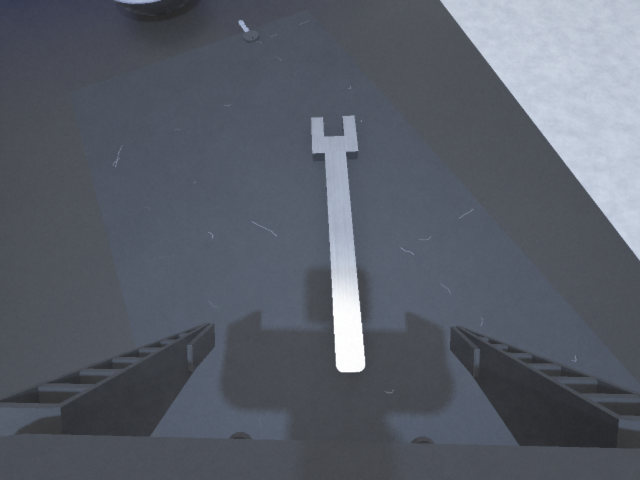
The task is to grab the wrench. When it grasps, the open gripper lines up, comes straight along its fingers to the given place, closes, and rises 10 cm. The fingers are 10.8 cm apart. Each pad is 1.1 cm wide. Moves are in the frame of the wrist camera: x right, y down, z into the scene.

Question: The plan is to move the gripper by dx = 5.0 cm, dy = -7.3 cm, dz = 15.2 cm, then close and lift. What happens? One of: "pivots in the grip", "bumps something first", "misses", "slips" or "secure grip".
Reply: secure grip

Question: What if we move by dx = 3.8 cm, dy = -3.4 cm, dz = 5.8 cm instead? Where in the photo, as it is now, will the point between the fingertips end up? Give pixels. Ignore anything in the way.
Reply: [386, 256]

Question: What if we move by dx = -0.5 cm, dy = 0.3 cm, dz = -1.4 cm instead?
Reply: [321, 353]
